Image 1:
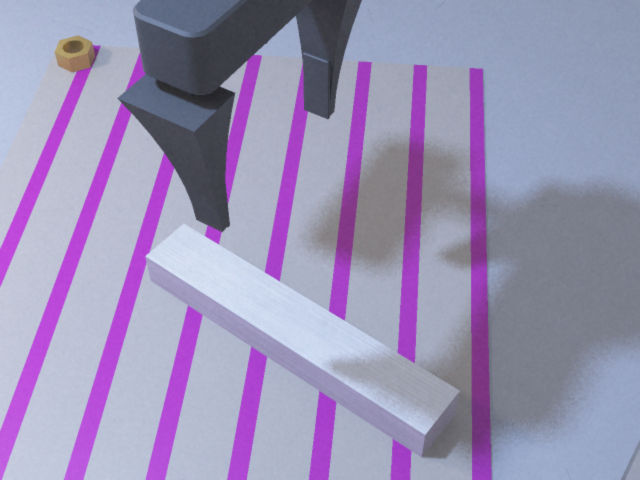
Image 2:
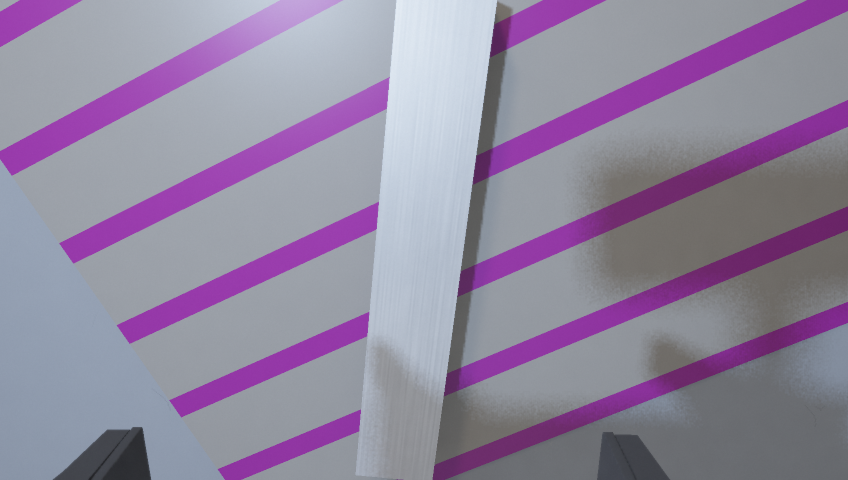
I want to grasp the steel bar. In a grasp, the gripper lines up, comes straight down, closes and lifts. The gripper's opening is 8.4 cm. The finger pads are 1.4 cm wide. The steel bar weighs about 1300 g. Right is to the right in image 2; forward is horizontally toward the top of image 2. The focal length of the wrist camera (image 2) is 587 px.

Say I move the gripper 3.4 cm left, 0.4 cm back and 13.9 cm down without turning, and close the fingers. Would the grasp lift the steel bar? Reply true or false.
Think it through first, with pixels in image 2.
Open fingertips: (222, 246) and (424, 248)
Their height above the table: 0.8 cm
Way in: a finger hits the steel bar at (425, 243).
Answer: false

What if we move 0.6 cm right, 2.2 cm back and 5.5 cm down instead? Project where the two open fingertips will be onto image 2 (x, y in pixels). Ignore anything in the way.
(268, 396) and (559, 399)

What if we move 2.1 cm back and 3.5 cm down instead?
(222, 437) and (553, 440)

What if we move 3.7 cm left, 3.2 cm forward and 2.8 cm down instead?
(16, 249) and (404, 252)

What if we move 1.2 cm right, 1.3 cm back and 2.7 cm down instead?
(257, 429) and (612, 432)
